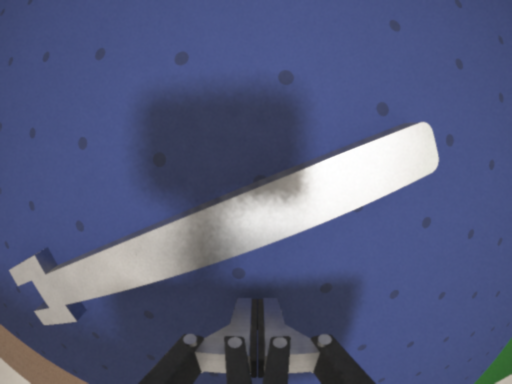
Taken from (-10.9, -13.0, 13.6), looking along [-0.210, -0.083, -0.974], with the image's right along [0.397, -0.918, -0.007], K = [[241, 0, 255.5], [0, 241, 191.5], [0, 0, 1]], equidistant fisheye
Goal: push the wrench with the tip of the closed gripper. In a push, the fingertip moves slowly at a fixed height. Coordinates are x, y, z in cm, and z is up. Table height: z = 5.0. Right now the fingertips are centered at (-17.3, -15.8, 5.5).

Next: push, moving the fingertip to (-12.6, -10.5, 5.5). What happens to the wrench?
It slides, and turns counterclockwise by about 25° (seen from above).

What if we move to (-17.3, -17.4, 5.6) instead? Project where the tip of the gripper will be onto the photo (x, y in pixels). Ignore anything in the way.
(291, 320)

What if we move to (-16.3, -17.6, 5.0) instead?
(304, 298)

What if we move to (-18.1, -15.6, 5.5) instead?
(247, 320)

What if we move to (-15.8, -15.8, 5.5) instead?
(273, 282)

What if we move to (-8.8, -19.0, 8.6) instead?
(476, 170)
